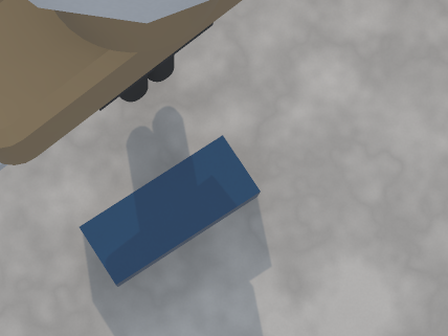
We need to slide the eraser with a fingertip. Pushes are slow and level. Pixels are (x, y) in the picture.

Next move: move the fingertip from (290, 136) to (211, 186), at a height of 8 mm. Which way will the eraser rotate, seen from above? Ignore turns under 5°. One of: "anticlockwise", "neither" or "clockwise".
neither

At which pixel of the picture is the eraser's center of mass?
(170, 211)

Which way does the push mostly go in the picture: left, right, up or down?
left
